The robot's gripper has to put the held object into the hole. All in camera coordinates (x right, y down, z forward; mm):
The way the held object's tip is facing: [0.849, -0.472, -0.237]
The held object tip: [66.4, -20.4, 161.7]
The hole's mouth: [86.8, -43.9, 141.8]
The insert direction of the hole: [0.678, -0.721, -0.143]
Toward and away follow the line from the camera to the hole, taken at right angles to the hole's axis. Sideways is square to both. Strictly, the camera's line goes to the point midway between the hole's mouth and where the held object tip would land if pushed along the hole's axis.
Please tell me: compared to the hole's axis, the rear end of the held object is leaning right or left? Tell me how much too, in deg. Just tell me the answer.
left, 18°

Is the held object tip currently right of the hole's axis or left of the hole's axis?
left

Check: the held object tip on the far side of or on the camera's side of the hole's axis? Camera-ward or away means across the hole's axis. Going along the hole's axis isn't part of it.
far side

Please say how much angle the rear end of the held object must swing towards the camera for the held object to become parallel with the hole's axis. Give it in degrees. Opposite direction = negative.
+2
